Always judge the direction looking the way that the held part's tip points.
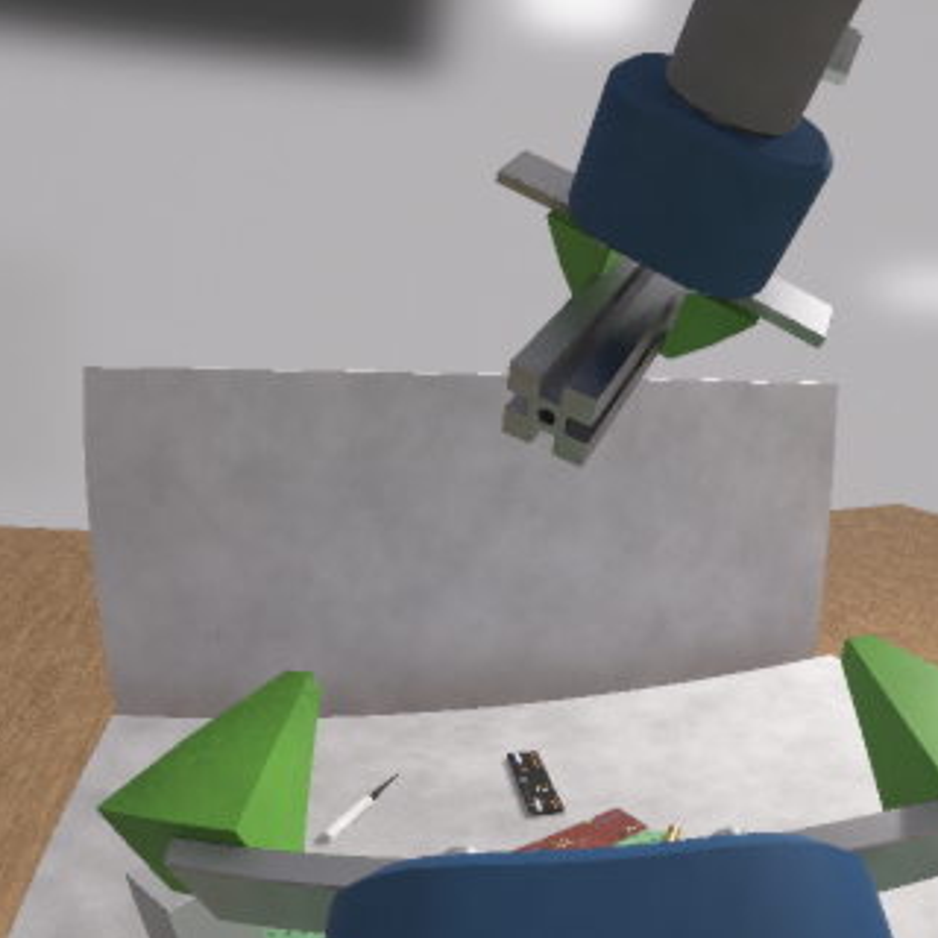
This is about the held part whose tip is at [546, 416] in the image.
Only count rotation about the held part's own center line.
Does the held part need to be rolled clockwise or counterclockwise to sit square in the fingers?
Counterclockwise

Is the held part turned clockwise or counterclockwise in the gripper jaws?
Clockwise
